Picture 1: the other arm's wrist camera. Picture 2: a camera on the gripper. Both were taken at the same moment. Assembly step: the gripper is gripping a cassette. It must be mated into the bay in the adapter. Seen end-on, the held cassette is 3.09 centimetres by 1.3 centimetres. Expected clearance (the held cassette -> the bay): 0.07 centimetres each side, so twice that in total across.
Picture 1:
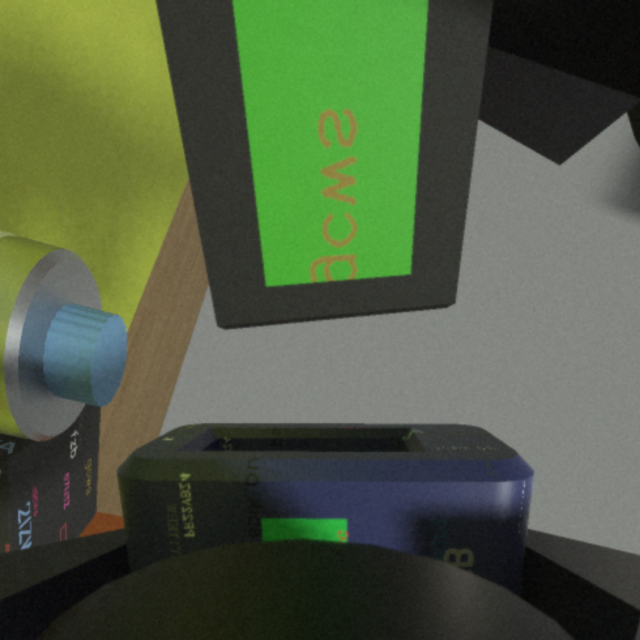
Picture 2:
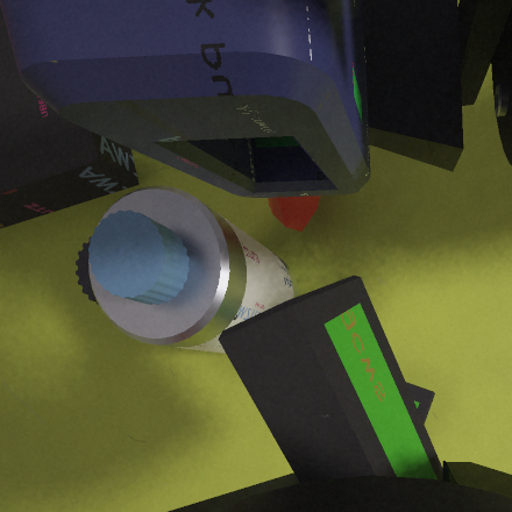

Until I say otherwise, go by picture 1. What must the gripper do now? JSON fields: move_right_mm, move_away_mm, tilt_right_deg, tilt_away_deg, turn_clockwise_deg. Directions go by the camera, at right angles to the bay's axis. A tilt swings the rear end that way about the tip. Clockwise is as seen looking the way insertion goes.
{"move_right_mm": -4.0, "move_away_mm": 4.2, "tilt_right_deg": 2, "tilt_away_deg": 21, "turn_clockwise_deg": 12}
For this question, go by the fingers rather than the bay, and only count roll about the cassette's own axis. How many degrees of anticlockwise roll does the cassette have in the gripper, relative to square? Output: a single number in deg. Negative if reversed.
12
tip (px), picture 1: [331, 304]
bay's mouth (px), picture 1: [306, 438]
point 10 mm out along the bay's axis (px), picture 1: [304, 374]
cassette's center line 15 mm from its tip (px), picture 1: [326, 177]
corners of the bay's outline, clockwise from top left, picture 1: [189, 448], [216, 429], [402, 429], [414, 449]
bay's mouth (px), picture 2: [268, 171]
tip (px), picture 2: [298, 298]
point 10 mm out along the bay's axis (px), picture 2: [275, 238]
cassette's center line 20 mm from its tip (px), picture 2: [349, 402]
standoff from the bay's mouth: 19.8 mm
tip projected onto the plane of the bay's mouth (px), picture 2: [284, 164]
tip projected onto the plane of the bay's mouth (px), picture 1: [331, 443]
